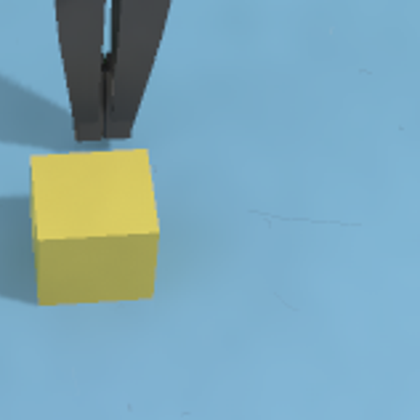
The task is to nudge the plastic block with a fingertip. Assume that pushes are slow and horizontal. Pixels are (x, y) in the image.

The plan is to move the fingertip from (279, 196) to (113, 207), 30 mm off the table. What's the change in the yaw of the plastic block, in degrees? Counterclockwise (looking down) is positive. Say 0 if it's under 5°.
0

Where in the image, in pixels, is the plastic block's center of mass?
(92, 228)
